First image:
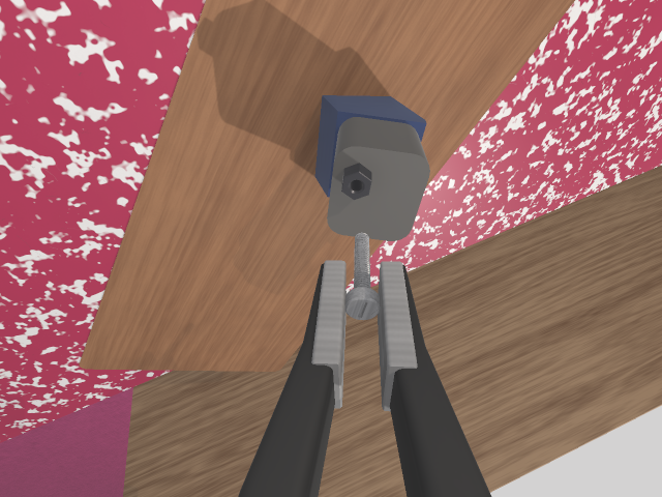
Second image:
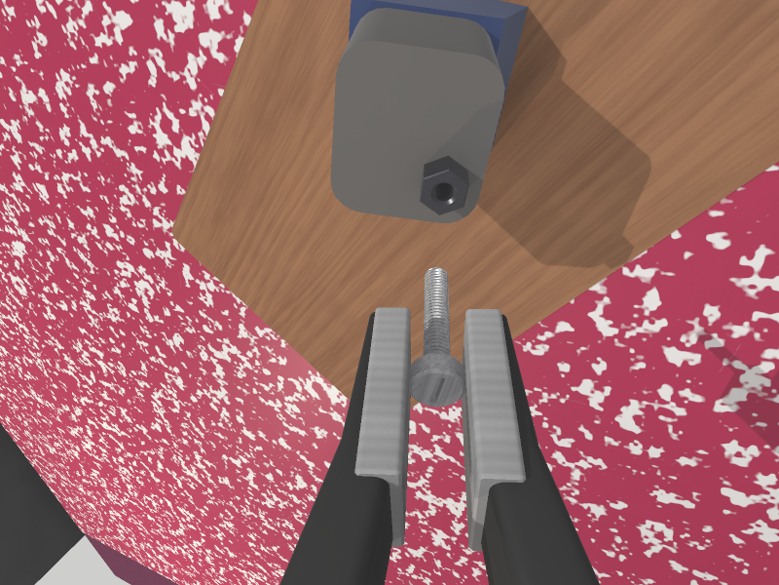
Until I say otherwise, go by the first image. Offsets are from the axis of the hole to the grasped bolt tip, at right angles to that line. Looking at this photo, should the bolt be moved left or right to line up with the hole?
It should be moved left.
